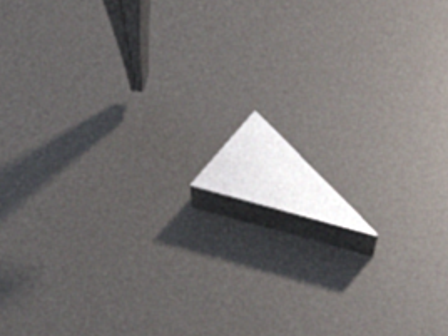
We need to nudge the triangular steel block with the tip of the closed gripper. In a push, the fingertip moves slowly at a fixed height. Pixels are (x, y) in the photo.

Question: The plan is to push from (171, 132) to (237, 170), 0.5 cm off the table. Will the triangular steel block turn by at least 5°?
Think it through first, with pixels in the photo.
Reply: In the photo, it goes mostly right.
The center of mass is at (272, 187). Projected to the push's height, it's at (272, 192).
The push's line passes through the center of mass.
Pushing right, through the center of mass, slides it with almost no turn.
Answer: No
